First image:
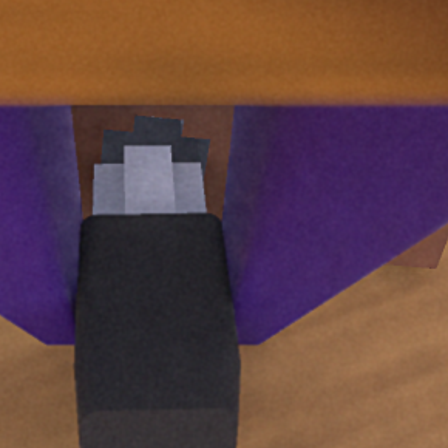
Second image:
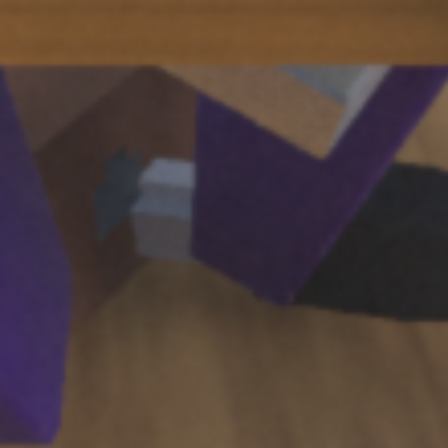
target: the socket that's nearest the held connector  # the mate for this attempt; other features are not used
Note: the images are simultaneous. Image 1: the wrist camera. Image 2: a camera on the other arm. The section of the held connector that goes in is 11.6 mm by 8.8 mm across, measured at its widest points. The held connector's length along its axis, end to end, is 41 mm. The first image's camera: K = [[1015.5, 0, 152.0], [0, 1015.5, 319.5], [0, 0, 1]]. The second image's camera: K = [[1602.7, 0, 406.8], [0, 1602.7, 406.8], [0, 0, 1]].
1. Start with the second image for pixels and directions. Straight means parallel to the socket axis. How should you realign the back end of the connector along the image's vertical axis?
Tilt it down

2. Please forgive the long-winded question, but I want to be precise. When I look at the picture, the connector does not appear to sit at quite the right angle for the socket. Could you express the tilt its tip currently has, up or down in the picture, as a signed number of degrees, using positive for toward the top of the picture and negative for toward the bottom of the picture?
-2.9°

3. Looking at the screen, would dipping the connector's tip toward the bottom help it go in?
No

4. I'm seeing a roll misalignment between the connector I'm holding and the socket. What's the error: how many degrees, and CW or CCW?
6.2° CCW

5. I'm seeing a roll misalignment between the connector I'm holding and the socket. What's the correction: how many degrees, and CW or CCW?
6.2° CW

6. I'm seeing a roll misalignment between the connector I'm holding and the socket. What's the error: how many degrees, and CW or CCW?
6.2° CCW
